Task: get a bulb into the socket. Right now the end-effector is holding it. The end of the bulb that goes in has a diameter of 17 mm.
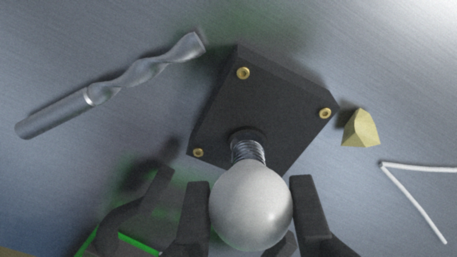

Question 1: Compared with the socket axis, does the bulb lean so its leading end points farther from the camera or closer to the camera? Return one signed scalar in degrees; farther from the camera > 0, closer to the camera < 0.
3
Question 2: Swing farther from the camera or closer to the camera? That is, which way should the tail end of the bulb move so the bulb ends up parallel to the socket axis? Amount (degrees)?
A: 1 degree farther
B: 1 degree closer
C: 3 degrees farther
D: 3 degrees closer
C
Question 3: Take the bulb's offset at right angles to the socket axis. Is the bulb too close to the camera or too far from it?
Too far
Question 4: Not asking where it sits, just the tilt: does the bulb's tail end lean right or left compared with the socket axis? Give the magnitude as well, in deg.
0 degrees
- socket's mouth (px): (247, 146)
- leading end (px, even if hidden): (247, 152)
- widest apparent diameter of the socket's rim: 34 px
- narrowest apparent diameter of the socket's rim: 27 px
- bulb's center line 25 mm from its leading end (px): (249, 185)
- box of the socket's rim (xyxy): [230, 132, 264, 159]
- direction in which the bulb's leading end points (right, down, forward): [0.03, -0.51, 0.86]
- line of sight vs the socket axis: 37 degrees
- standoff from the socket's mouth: 2 mm
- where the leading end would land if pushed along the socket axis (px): (247, 150)
